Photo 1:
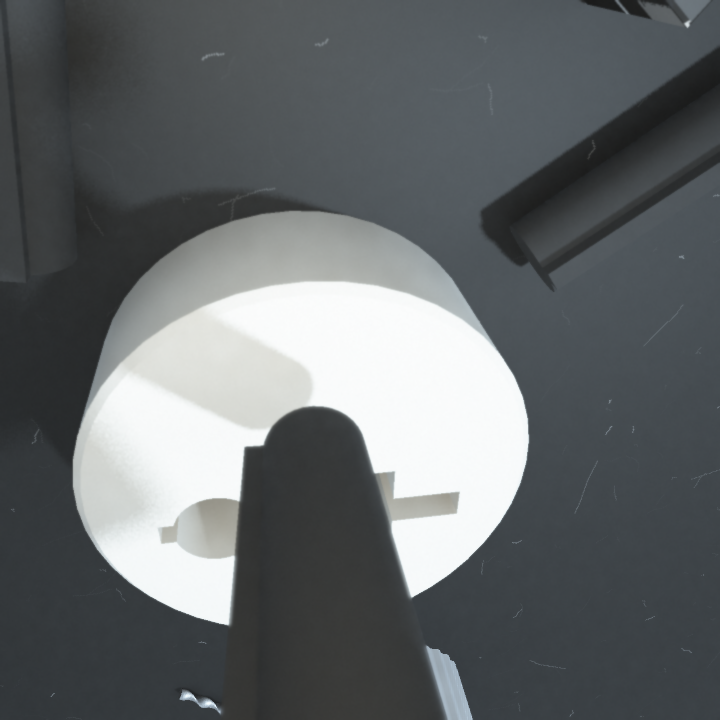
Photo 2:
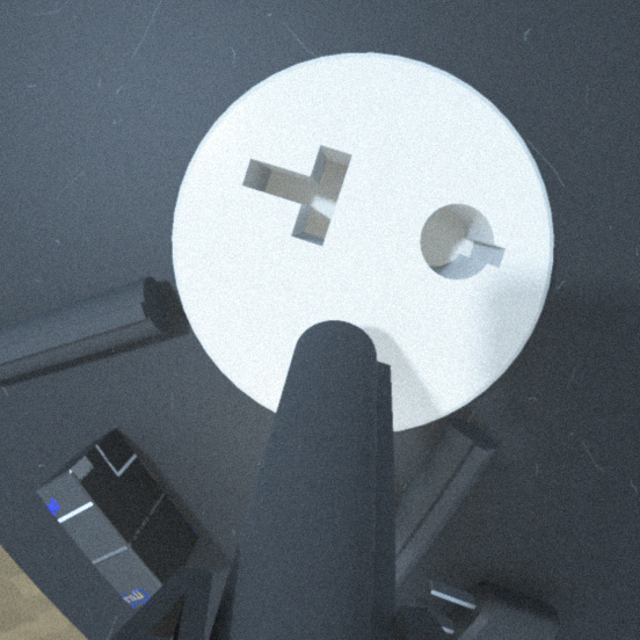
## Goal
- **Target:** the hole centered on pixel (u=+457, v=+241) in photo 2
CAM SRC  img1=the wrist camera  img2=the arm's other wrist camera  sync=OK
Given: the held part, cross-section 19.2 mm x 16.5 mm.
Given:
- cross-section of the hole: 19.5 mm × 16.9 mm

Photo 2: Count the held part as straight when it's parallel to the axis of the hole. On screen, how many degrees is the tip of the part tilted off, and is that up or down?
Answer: 14°, up
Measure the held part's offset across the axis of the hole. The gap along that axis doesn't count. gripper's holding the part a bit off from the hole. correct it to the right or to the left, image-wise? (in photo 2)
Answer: to the right
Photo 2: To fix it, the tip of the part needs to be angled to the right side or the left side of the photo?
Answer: It needs to be angled to the left side.
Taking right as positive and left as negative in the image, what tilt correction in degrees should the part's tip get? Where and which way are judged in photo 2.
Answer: -2°
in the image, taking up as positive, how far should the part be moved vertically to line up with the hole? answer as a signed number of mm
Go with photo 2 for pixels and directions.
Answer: +23 mm
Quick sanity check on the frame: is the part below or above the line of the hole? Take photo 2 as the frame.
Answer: Below
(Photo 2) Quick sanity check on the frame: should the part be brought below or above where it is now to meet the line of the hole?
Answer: Above
